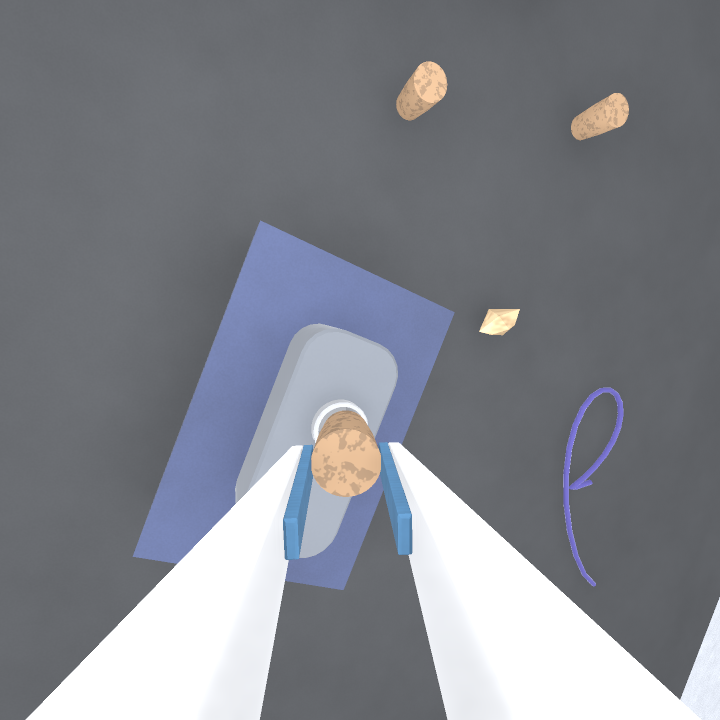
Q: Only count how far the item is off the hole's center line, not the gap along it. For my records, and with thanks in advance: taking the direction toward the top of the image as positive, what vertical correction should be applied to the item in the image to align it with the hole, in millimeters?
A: -6.0 mm
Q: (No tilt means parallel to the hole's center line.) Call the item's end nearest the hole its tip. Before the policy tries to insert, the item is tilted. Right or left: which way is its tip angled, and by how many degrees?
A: Right, 16 degrees
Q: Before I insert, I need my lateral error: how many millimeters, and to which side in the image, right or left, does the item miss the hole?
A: 4.3 mm, left
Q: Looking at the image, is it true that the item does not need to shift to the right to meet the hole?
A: No
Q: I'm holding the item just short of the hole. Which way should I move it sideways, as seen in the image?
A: Right.
